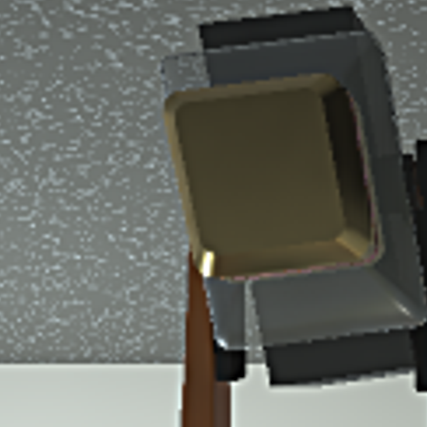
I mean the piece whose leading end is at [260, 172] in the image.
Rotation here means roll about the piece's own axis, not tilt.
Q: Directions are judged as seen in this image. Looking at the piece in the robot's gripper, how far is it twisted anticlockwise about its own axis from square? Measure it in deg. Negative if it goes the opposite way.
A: 11
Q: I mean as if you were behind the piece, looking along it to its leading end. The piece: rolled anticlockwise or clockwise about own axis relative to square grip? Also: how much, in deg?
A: 11 degrees clockwise
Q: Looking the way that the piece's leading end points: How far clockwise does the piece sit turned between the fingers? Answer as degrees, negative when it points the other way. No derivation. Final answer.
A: 11
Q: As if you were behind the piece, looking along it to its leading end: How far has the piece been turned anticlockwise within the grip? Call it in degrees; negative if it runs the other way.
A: -11
